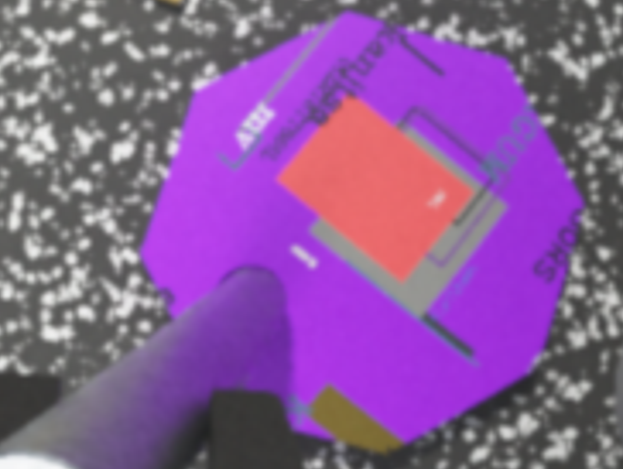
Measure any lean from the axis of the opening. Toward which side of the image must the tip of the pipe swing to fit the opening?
Left

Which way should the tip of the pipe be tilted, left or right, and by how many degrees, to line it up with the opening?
Left, 9.3 degrees

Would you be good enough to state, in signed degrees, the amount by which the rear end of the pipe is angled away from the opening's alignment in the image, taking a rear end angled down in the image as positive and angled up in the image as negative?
+3.1°

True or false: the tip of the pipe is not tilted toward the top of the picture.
False
